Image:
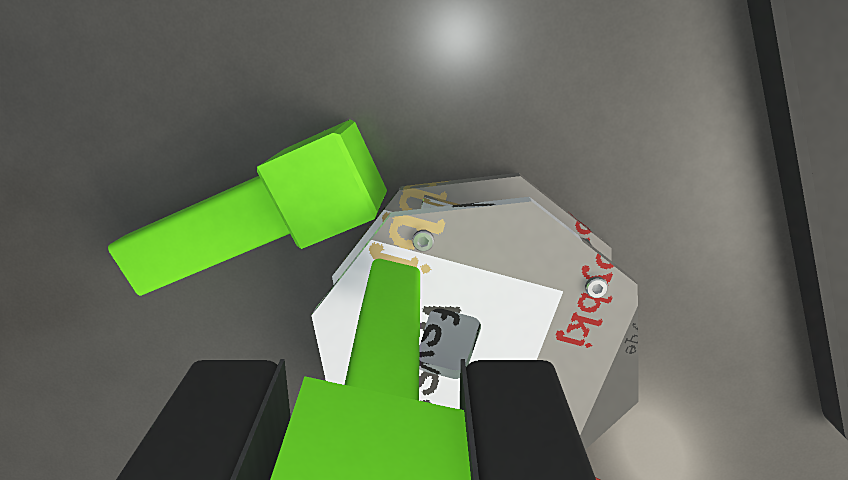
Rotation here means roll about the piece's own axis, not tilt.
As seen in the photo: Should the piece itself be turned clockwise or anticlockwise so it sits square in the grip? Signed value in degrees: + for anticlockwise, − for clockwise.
14
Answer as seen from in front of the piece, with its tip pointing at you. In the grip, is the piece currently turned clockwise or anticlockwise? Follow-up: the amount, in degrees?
14° anticlockwise
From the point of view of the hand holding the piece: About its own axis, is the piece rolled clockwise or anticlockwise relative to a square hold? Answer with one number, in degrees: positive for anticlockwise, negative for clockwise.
-14
